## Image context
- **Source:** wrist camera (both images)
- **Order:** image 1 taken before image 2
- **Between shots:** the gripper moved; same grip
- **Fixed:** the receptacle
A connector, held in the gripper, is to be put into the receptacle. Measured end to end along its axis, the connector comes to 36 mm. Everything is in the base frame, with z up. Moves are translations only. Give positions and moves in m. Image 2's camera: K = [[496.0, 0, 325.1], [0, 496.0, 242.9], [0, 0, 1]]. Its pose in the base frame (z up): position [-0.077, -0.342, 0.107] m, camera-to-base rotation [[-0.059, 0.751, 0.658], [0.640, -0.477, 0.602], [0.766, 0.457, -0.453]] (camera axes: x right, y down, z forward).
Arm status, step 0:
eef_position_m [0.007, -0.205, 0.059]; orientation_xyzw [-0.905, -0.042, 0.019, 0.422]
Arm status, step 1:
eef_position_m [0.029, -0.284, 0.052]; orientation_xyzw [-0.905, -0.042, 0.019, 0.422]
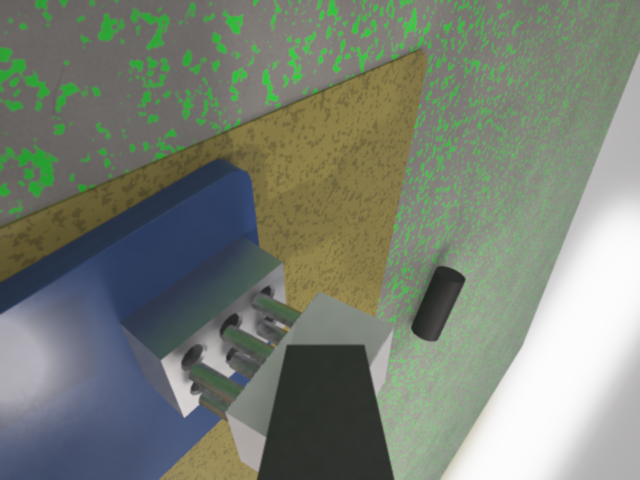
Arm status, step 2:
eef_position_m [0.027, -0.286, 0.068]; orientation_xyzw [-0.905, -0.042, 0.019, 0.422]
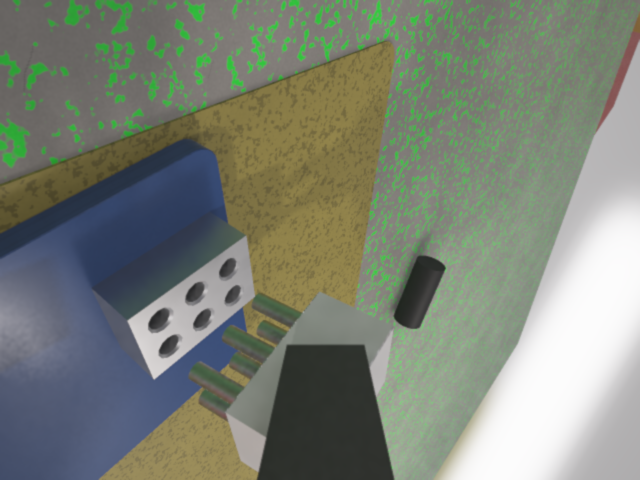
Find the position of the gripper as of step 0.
[0.007, -0.205, 0.059]
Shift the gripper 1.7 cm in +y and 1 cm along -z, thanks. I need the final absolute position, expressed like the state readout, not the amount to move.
[0.027, -0.269, 0.058]
